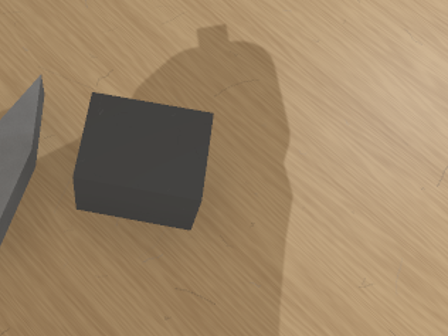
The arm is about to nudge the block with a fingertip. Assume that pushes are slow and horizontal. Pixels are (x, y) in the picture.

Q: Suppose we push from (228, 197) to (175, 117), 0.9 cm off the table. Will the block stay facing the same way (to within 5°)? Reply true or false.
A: false
